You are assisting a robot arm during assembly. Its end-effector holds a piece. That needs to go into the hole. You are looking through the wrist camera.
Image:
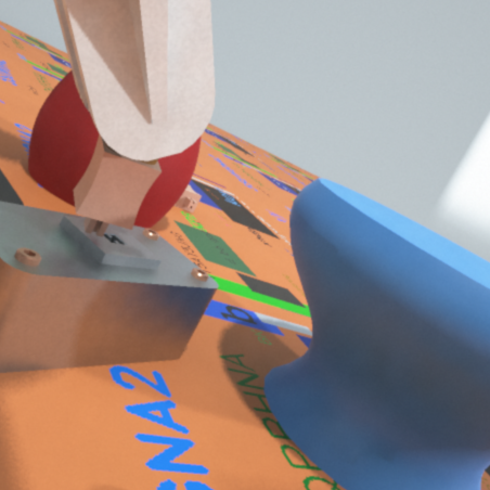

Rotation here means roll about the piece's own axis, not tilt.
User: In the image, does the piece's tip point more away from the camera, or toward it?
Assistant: Away
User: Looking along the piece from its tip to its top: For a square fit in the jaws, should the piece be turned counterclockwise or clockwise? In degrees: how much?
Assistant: Clockwise, 9°
